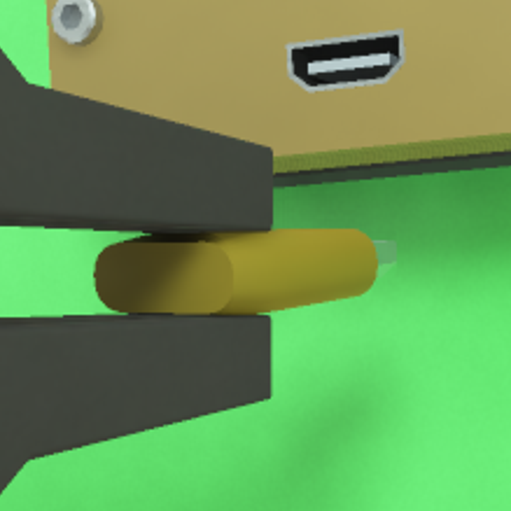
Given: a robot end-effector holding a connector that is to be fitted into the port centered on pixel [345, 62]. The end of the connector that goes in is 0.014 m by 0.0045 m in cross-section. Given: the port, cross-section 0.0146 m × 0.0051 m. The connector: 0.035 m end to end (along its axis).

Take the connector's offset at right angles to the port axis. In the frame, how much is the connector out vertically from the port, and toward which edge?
24 mm, toward the bottom edge
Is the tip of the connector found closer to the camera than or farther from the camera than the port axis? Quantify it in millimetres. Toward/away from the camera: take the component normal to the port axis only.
Closer, 7 mm
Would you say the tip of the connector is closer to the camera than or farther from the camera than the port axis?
Closer
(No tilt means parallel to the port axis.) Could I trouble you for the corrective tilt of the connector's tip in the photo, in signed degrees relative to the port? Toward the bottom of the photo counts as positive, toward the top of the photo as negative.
+4°
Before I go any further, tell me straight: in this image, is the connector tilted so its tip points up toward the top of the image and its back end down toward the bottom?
Yes
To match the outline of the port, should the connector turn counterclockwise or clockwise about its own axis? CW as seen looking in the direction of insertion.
Counterclockwise
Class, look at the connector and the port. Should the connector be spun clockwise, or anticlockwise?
anticlockwise
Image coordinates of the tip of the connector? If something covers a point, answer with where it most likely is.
(345, 259)
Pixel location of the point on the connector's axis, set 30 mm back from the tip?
(195, 274)
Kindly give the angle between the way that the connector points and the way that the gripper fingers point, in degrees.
13°
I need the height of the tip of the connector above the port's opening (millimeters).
1 mm
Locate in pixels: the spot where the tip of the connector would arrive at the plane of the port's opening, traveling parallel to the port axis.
(350, 259)
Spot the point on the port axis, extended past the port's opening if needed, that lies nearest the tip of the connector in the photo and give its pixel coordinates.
(340, 59)
